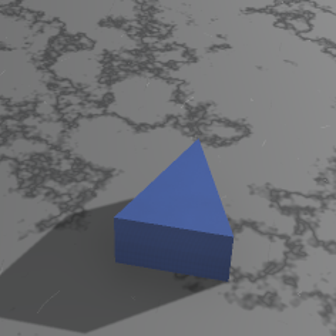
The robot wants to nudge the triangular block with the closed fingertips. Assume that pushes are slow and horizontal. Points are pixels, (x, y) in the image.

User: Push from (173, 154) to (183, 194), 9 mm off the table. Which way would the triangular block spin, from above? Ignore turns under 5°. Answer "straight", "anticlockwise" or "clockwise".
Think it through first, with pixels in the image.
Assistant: In the image, it goes mostly down.
The center of mass is at (181, 217). Projected to the push's height, it's at (180, 230).
The push's line passes right of the center of mass.
Pushing down, right of the center of mass, turns it clockwise.
Answer: clockwise
